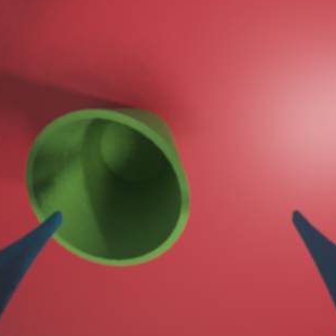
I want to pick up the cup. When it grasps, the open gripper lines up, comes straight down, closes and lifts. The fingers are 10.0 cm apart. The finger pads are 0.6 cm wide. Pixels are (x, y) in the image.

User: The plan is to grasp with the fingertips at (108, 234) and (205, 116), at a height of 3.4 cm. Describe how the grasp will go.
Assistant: It's held firmly, and lifts cleanly.
